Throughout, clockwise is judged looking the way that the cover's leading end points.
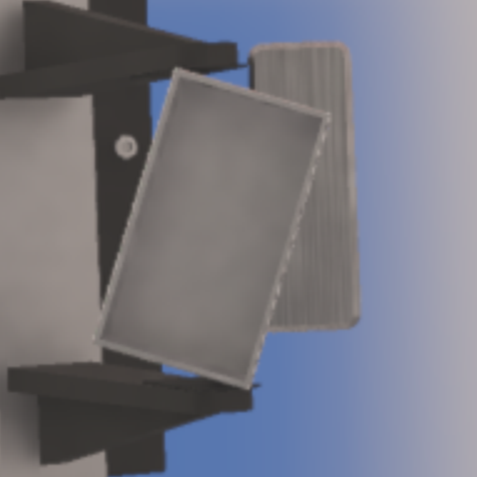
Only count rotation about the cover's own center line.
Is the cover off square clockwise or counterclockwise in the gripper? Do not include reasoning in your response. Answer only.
Counterclockwise
